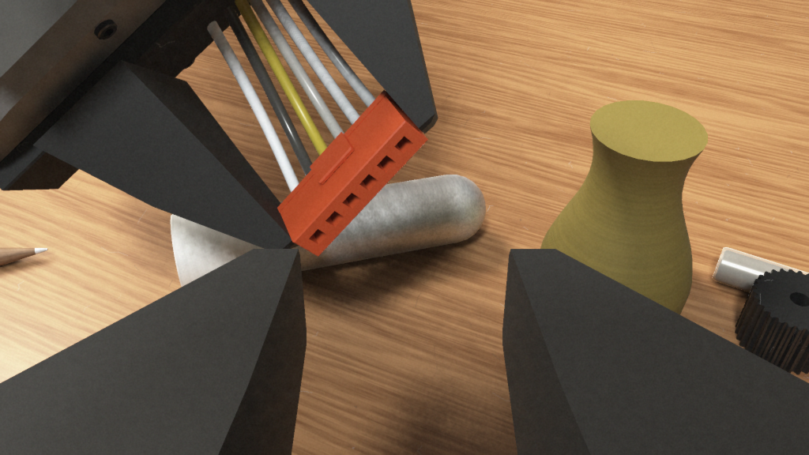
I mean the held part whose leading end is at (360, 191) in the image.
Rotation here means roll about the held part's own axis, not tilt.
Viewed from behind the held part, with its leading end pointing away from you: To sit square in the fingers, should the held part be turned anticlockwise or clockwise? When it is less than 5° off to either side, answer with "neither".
anticlockwise
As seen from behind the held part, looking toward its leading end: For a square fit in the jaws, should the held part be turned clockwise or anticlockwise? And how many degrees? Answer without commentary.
7° anticlockwise
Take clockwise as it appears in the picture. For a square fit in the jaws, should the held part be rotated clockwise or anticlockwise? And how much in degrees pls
7° clockwise
